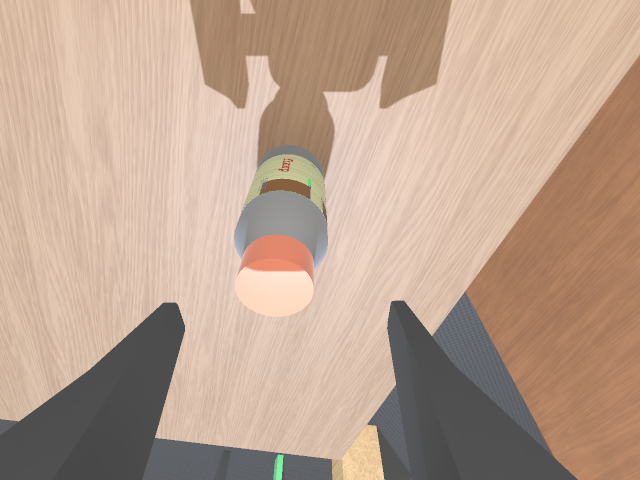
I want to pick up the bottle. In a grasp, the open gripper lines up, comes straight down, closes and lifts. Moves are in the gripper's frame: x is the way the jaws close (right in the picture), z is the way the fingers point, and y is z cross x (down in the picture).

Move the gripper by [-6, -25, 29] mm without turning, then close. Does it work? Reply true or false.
false
